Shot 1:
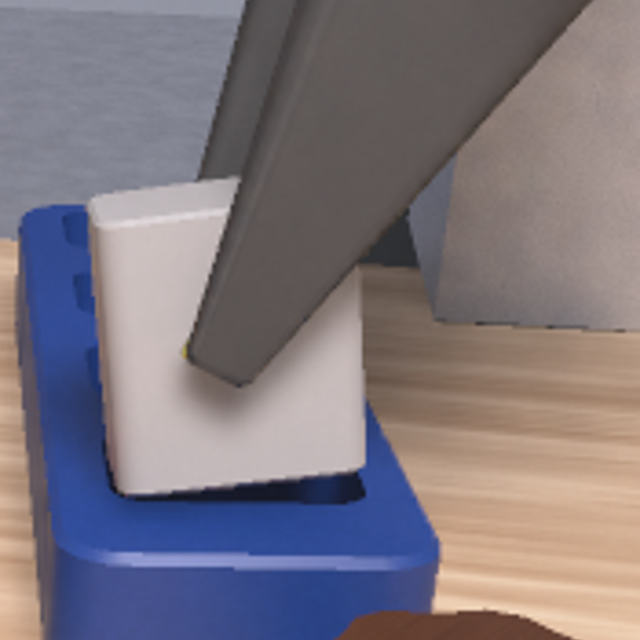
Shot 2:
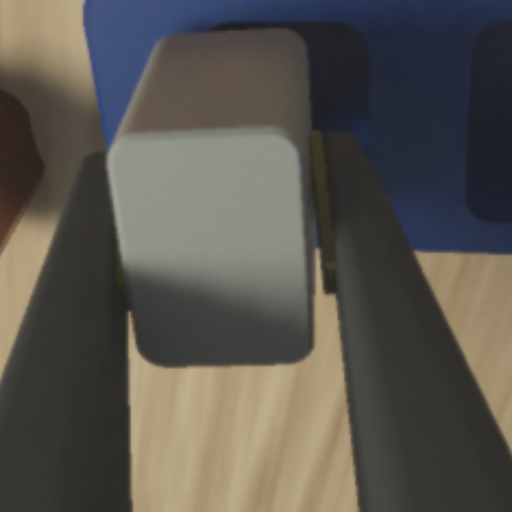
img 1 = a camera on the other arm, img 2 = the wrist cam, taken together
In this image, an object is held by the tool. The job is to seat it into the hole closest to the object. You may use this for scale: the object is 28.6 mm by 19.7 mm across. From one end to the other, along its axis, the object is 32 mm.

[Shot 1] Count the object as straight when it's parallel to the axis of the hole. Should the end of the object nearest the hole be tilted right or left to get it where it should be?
left
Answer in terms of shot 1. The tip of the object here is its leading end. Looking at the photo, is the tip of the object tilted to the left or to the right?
To the right.
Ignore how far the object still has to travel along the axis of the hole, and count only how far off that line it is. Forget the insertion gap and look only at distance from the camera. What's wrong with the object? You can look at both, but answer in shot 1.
Too close to the camera.
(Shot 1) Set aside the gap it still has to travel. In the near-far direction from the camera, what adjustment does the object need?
Move it farther from the camera.
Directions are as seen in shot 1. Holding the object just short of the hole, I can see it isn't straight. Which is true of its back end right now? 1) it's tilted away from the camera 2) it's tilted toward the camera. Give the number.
1
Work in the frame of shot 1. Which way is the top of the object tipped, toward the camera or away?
away
